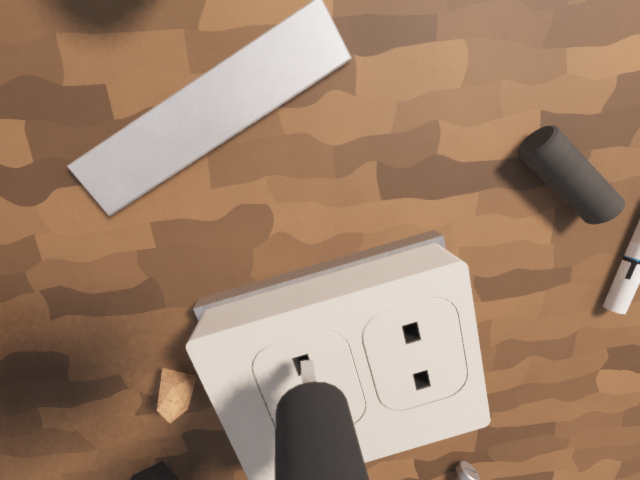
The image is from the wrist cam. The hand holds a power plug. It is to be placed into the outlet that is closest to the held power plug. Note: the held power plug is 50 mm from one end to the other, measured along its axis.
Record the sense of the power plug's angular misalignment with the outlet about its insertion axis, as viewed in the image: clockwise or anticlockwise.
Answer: clockwise
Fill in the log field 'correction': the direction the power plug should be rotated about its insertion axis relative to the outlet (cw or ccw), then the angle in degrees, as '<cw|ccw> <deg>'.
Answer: ccw 15
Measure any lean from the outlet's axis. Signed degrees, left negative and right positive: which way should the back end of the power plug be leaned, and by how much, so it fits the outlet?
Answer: -2°
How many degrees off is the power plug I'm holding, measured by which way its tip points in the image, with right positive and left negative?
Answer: -2°
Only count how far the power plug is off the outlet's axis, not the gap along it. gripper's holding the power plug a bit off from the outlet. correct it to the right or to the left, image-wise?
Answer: to the right
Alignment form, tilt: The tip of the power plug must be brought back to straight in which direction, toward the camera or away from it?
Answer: The tip must be brought back 2° toward the camera.
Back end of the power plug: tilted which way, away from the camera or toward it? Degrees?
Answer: Toward the camera, 2°
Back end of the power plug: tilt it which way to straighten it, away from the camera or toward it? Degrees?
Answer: Away from the camera, 2°
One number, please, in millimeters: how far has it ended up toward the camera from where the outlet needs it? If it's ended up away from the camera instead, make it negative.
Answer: +6 mm
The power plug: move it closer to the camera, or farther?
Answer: Farther
